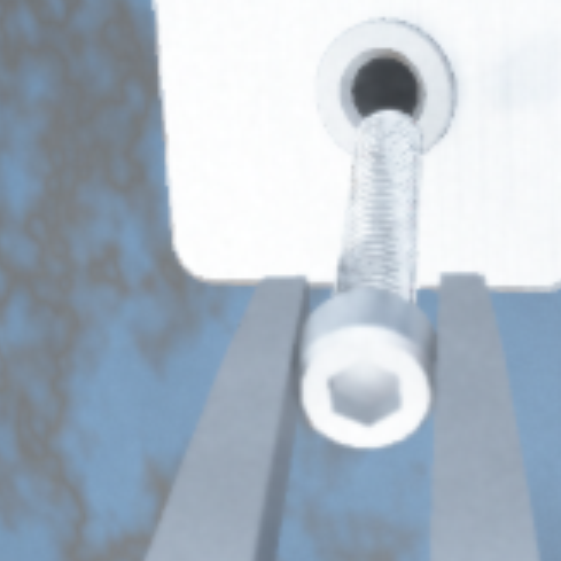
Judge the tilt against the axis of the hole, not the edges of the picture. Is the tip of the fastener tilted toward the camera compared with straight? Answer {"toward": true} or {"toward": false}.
{"toward": false}
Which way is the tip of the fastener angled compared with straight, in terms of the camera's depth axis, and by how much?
Away from the camera, 7°
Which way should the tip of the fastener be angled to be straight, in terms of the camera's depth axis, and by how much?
Toward the camera, 7°
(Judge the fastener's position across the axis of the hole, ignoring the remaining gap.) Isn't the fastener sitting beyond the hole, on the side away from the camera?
No
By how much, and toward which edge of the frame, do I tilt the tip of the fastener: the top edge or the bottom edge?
20° toward the bottom edge
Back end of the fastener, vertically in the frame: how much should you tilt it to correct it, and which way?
20°, up
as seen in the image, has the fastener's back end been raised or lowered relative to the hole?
it's been lowered.
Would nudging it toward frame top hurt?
No
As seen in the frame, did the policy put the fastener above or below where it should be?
Below
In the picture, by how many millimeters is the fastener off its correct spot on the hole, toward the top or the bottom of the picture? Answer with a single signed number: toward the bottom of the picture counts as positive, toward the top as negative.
+5.3 mm
